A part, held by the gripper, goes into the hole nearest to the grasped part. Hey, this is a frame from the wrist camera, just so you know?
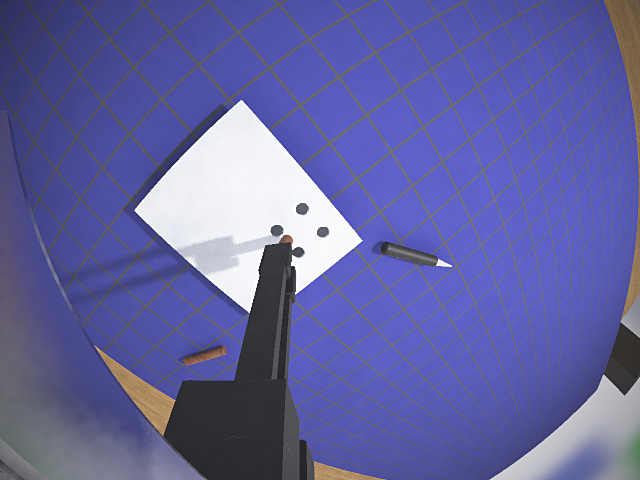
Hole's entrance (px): (276, 231)
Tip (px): (287, 240)
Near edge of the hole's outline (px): (275, 225)
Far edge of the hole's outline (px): (278, 237)
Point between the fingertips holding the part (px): (281, 260)
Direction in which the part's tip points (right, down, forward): [0.12, -0.42, 0.90]
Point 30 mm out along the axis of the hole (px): (280, 255)
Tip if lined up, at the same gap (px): (277, 234)

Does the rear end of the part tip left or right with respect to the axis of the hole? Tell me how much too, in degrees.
Hard to tell from this view: somewhere between 45 degrees left and 1 degree left. I'd look again from closer, or from another side.

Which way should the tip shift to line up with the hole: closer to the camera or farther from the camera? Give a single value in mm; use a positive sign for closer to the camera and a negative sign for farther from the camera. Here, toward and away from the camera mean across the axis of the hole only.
4.2

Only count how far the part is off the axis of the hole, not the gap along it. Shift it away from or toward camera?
Toward
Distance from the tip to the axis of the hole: 6.2 mm
